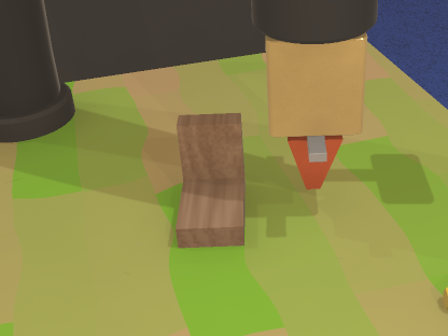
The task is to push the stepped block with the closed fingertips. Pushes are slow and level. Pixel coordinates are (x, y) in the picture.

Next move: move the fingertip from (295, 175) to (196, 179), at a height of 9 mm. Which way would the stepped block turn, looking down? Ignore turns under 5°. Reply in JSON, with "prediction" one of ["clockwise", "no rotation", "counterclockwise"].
{"prediction": "counterclockwise"}
